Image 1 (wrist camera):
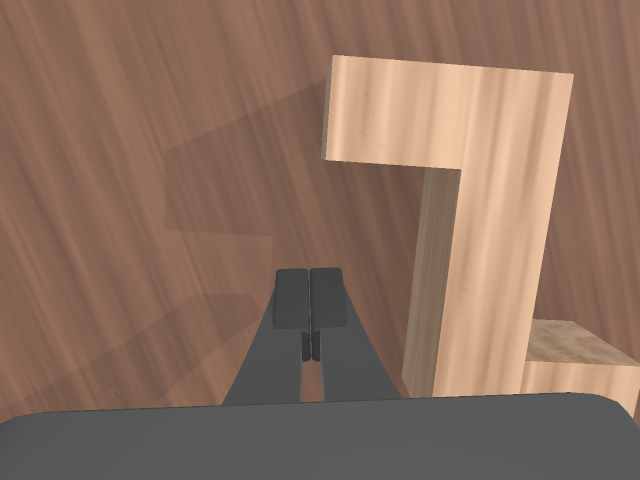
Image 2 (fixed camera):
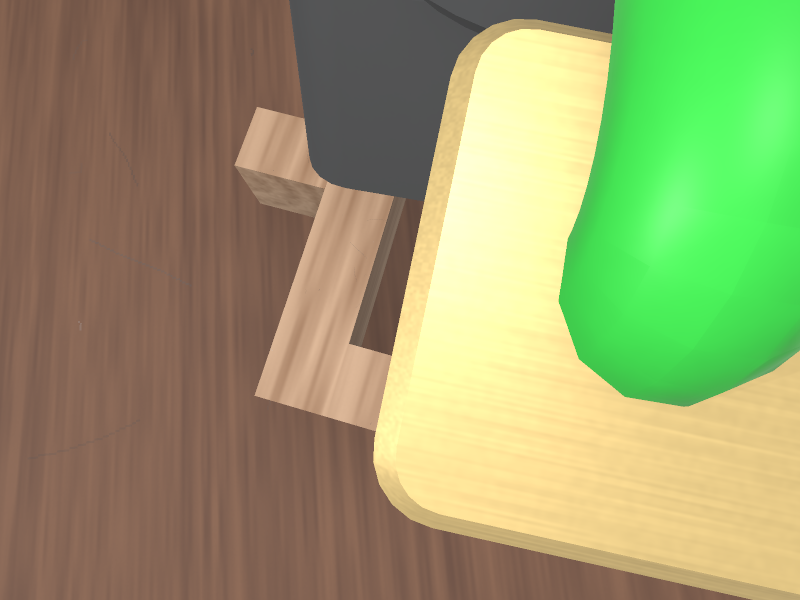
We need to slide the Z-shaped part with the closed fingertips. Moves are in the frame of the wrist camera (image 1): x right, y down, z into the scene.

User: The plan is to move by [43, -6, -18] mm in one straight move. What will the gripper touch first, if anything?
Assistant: The Z-shaped part

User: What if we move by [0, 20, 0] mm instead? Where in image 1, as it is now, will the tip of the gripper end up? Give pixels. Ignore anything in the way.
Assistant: [309, 354]

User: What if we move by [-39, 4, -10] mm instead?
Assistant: [153, 303]
